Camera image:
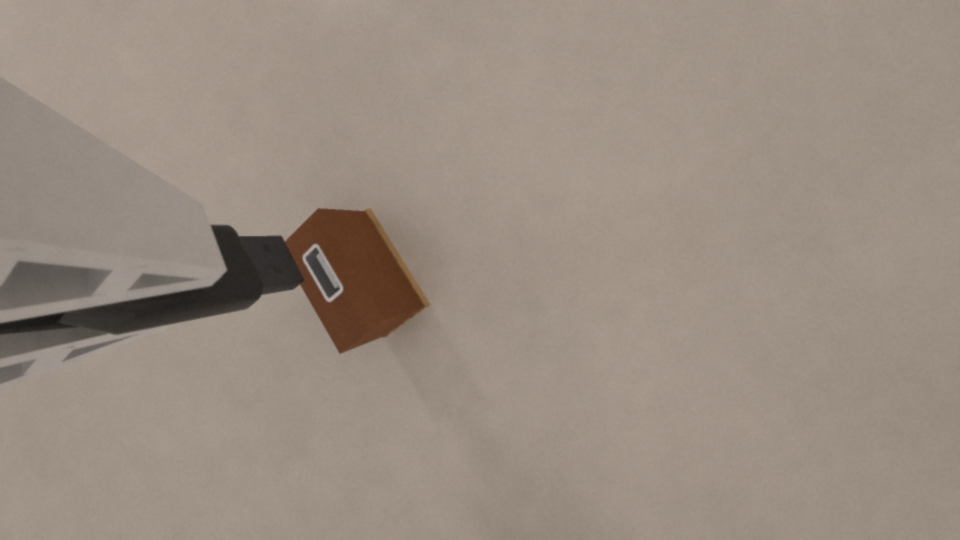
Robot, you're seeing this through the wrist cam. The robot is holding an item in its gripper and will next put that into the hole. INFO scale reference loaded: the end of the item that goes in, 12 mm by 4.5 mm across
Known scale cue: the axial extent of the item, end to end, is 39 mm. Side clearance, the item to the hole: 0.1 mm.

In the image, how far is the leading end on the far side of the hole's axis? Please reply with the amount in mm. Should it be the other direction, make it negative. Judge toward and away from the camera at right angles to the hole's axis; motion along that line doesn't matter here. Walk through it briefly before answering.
Leading end at (288, 262), hole at (322, 272)
Gap along the axis ≈ 7.8 mm
Pushed straight in, it lands at (314, 260)
Its miss has a component of 6.2 px farther from the camera
Scale that way ≈ 3.11 px/mm
Offset = 6.2 / 3.11 = 2.0 mm
So: 2.0
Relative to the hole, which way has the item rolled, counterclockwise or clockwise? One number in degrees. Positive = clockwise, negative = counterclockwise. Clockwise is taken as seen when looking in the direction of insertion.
3
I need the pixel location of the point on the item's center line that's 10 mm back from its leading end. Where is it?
(247, 266)
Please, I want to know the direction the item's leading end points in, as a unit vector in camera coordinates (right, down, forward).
[0.38, -0.09, 0.92]
